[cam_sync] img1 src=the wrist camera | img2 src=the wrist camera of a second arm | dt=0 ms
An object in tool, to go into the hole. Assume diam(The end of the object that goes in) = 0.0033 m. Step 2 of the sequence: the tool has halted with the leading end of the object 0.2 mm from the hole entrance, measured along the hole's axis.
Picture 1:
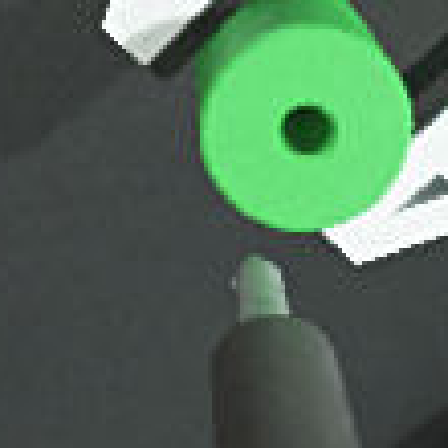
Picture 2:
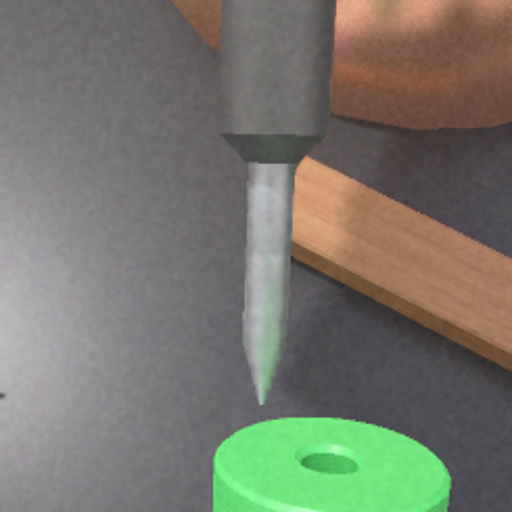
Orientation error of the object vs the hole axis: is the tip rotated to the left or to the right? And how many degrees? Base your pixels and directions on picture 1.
0°

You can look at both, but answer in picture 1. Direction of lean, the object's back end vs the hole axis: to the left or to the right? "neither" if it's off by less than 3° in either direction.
neither

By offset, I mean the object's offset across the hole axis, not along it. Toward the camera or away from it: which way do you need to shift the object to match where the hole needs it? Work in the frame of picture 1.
Toward

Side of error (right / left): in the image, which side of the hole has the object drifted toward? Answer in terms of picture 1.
Left

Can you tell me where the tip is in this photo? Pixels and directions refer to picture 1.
(253, 257)

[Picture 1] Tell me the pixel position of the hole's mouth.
(305, 132)

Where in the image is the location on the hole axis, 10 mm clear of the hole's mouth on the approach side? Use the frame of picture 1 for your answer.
(318, 171)

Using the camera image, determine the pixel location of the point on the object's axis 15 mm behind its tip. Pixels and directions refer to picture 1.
(267, 337)

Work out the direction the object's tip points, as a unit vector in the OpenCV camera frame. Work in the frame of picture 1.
[0.01, -0.28, 0.96]

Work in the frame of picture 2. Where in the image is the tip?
(262, 404)

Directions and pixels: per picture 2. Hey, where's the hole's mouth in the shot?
(329, 458)

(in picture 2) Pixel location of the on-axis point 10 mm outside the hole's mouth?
(341, 312)

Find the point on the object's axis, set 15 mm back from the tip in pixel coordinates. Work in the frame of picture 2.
(270, 211)

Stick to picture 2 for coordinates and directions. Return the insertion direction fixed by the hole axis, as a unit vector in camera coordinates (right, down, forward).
[-0.02, 0.95, 0.31]

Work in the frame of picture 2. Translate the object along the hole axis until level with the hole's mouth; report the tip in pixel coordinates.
(262, 406)

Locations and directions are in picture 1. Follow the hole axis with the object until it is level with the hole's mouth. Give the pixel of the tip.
(253, 256)
